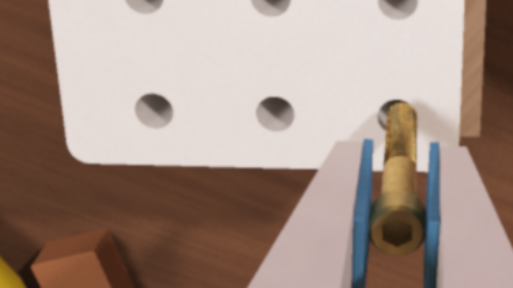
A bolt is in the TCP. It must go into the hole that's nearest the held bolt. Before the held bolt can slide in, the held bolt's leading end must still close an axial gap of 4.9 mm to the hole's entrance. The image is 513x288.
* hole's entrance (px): (396, 117)
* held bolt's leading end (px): (402, 116)
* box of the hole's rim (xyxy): [377, 99, 416, 134]
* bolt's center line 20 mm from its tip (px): (399, 173)
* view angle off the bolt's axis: 24 degrees
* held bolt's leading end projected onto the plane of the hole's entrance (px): (403, 104)
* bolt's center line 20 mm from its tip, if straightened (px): (397, 172)
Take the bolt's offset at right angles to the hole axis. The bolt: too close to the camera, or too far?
Too close
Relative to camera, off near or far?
Near
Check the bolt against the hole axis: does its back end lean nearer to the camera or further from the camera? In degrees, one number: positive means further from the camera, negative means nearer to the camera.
0
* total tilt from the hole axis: 1 degree
